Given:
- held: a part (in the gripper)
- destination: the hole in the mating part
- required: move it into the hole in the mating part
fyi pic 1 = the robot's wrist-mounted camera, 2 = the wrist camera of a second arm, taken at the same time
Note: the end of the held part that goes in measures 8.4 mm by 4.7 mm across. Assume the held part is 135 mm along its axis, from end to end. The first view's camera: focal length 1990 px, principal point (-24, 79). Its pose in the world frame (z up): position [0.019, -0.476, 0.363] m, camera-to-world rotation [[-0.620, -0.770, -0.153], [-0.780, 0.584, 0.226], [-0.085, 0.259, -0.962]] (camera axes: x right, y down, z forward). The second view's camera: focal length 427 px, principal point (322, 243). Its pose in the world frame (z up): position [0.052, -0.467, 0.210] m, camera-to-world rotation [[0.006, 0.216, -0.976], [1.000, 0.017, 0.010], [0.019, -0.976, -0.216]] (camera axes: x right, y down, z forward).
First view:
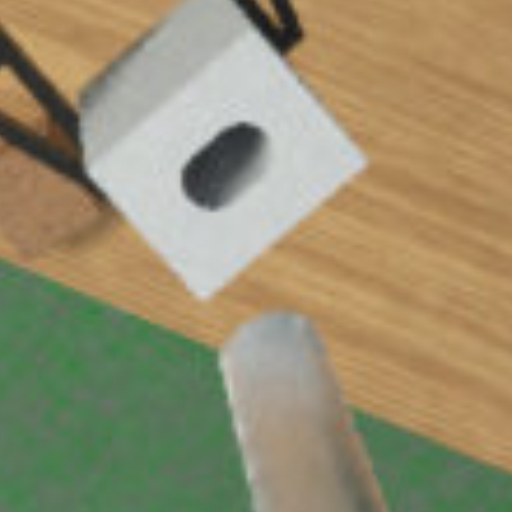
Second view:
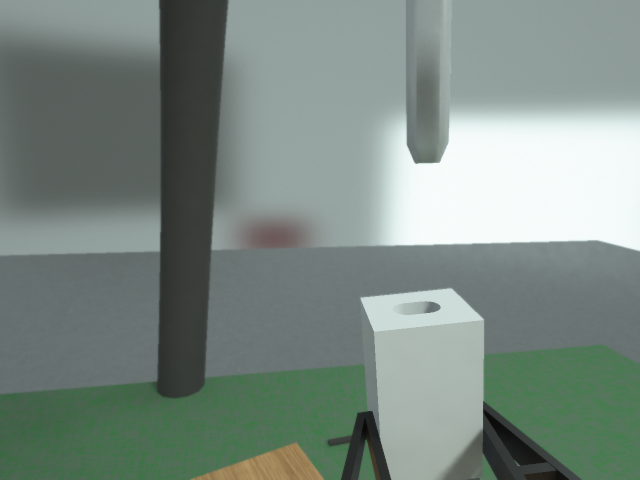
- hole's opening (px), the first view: (227, 166)
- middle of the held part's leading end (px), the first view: (264, 332)
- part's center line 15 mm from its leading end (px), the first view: (286, 402)
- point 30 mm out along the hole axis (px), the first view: (263, 245)
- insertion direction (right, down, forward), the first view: [0.03, -0.17, 0.99]
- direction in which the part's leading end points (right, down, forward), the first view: [0.03, -0.23, 0.97]
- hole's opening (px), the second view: (416, 307)
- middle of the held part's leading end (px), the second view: (427, 163)
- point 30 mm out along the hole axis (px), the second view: (412, 161)
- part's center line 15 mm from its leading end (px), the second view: (427, 86)
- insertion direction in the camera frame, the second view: [0.08, 0.96, 0.25]
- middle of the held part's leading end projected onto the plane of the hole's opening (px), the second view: (430, 295)
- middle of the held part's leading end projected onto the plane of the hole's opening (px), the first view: (230, 244)
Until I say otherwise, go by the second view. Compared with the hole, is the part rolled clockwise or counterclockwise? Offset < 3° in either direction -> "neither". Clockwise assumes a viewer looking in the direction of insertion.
clockwise
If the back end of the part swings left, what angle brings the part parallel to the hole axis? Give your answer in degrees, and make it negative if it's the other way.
2
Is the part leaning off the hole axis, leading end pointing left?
yes
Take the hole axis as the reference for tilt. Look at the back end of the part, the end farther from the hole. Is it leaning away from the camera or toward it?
Away
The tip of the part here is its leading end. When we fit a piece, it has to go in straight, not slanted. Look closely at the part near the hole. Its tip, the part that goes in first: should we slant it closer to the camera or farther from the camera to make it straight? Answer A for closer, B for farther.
B
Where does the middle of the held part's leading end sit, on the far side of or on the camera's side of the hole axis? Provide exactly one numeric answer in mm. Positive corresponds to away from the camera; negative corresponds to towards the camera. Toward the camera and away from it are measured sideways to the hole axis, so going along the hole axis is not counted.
7
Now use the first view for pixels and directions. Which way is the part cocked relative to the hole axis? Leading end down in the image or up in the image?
up
